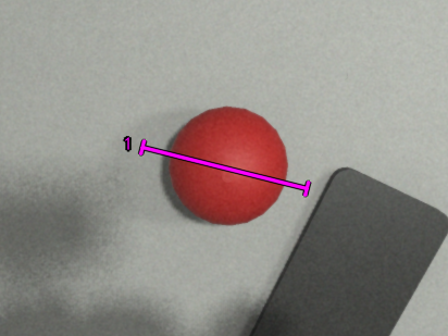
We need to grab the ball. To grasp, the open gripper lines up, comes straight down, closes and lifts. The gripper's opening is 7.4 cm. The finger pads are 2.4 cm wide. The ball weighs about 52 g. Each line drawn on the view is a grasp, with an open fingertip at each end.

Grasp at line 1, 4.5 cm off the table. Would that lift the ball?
No.
